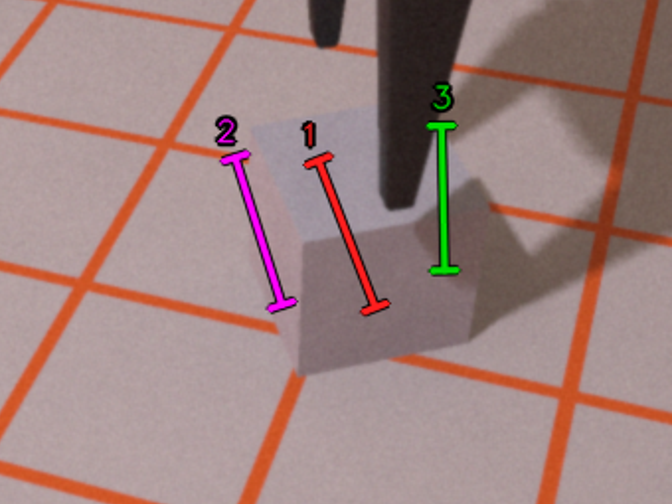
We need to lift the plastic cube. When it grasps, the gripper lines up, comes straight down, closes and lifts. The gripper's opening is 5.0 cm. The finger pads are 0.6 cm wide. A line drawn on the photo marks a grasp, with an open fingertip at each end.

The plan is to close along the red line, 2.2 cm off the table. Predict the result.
It's held firmly, and lifts cleanly.
